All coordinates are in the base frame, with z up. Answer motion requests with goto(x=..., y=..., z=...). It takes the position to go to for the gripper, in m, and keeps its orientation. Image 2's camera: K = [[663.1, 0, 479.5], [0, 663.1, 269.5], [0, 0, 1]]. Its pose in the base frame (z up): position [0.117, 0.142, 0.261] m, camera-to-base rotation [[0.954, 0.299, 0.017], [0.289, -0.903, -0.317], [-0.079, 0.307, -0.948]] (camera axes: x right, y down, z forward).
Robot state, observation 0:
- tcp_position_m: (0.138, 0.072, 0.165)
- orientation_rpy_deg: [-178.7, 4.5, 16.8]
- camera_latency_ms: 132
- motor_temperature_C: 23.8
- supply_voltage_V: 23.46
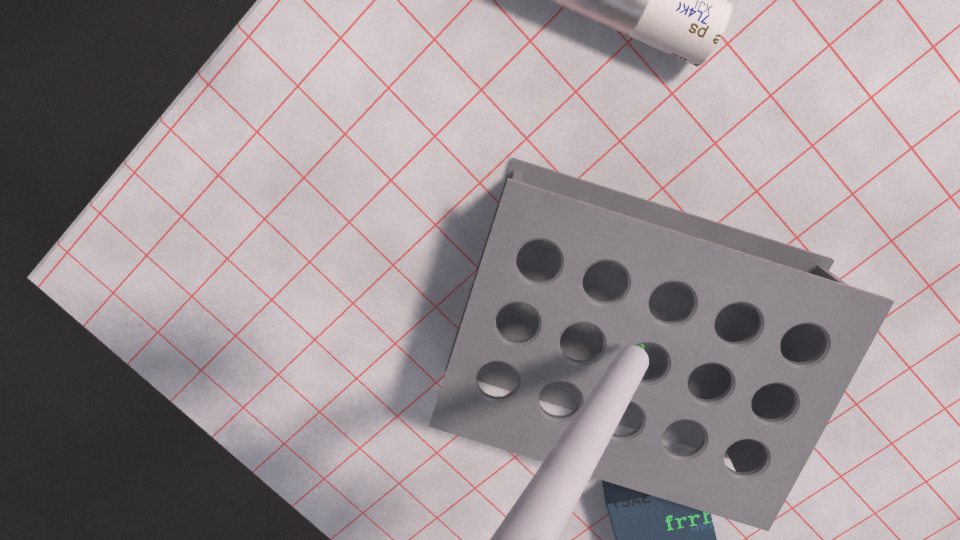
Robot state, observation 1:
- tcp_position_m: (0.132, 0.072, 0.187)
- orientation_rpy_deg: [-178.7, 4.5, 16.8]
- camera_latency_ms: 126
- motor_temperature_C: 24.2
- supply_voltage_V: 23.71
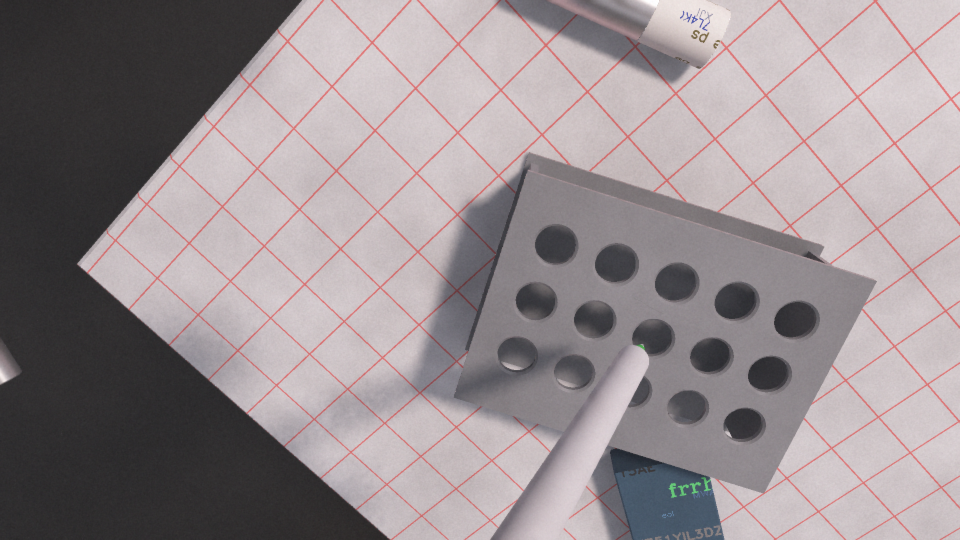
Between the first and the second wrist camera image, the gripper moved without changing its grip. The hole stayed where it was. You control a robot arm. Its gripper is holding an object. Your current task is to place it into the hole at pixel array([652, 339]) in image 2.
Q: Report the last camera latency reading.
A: 126 ms
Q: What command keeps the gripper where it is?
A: goto(x=0.132, y=0.072, z=0.187)
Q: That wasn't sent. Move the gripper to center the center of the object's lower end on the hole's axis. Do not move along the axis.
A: goto(x=0.144, y=0.063, z=0.187)
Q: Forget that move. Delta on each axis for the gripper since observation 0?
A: (-0.006, 0.000, 0.022)
